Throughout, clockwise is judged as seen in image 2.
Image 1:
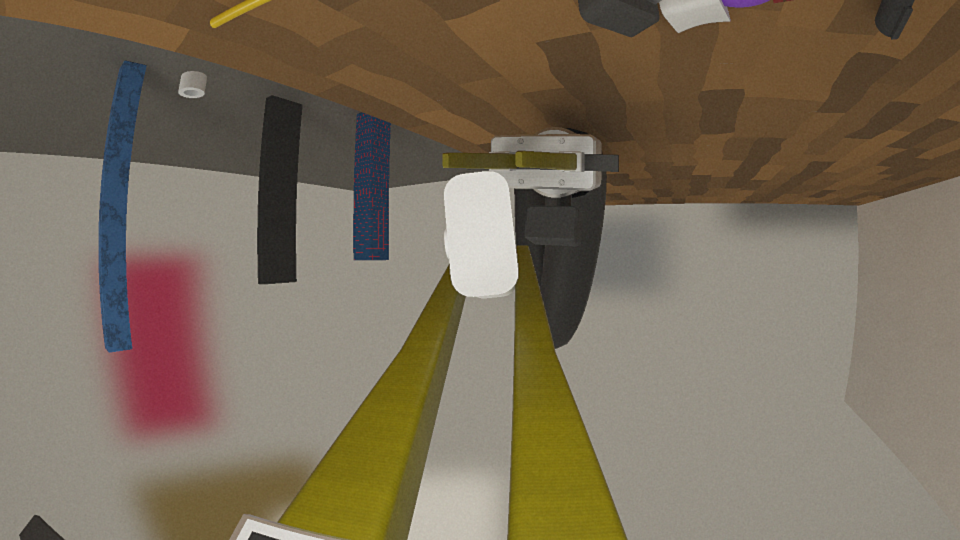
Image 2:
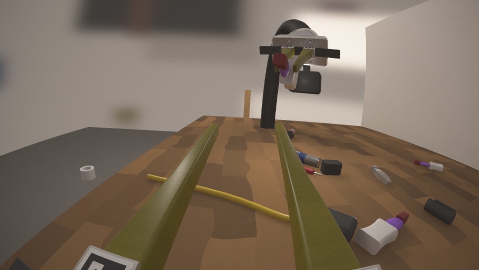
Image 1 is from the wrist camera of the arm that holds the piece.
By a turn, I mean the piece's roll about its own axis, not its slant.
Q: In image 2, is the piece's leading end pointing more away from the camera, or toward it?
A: Toward
